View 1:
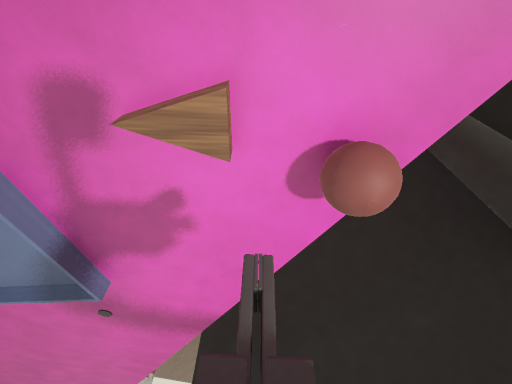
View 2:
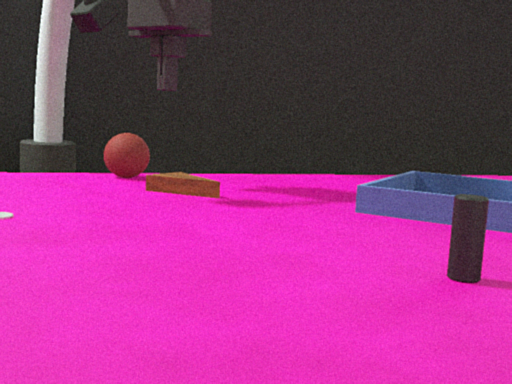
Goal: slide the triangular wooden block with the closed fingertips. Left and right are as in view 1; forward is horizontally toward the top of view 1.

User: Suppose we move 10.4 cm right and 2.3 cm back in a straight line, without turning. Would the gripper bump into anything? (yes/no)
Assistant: no
